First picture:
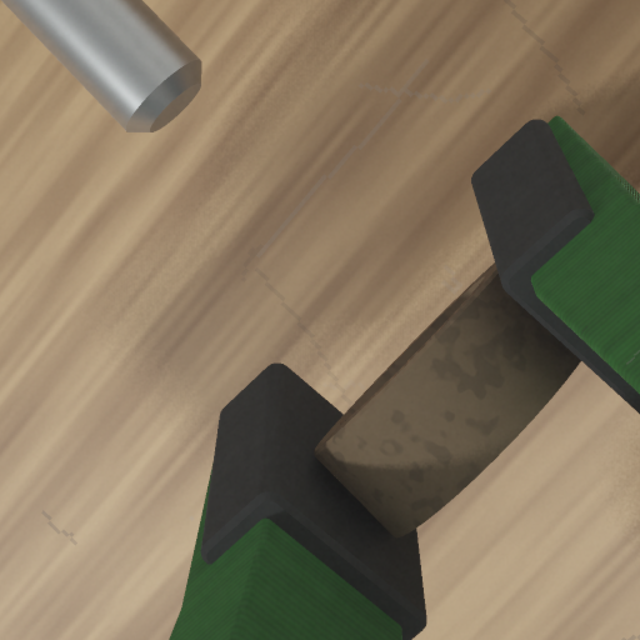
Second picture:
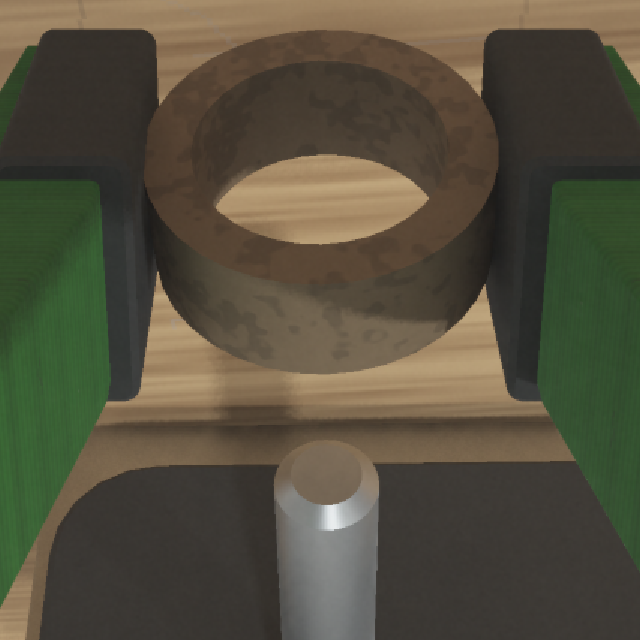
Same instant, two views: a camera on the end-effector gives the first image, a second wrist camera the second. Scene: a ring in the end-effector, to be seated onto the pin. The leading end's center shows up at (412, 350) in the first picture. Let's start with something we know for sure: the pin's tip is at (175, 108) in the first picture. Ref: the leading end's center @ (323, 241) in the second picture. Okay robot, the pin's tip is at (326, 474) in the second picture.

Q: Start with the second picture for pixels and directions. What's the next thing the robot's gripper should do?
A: It's lined up and straight, so slide it straight on.
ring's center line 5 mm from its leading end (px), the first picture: (454, 391)
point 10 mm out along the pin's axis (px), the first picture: (254, 189)
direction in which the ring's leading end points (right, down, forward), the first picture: [-0.71, -0.70, 0.11]
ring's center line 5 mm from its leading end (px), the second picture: (321, 194)
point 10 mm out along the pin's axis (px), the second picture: (325, 405)
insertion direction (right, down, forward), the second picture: [0.02, 0.71, 0.70]
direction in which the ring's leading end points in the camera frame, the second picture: [0.04, 0.71, 0.70]
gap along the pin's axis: 29.4 mm
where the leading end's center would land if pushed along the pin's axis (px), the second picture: (326, 468)
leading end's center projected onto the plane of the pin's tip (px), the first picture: (178, 107)
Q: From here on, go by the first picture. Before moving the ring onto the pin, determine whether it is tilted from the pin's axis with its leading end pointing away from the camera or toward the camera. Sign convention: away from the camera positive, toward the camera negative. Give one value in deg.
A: 0
